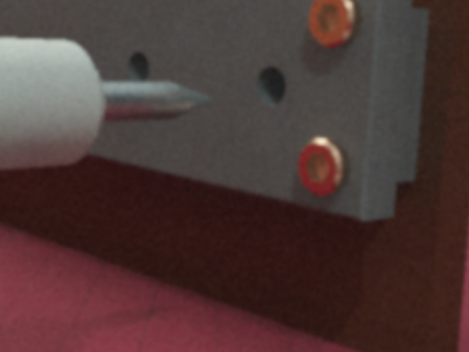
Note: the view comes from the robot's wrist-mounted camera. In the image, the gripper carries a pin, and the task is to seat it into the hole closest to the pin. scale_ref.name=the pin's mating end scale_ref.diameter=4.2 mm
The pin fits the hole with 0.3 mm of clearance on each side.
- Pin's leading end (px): (209, 100)
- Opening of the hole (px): (271, 86)
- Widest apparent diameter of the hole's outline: 39 px
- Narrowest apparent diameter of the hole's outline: 29 px
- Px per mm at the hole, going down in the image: 8.1
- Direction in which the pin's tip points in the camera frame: [0.70, -0.02, 0.71]
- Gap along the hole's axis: 11 mm
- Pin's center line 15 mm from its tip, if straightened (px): (105, 102)
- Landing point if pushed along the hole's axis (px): (270, 99)
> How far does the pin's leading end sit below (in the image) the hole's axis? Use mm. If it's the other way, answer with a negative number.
2
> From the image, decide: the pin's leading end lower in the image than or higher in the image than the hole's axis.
Lower
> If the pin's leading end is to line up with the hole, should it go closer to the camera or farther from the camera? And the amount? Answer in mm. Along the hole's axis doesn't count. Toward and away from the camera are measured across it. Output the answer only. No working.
0 mm
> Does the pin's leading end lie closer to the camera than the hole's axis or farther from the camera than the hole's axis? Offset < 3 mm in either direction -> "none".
none
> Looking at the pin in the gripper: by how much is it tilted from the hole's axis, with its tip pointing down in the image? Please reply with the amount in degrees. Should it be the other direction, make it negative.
0
